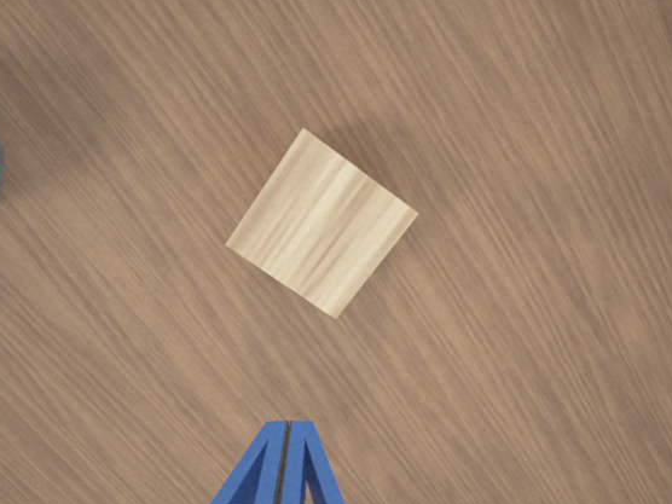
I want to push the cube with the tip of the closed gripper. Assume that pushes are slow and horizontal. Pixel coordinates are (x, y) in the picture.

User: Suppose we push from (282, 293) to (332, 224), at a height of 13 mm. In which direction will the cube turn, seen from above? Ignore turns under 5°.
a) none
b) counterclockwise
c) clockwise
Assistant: b
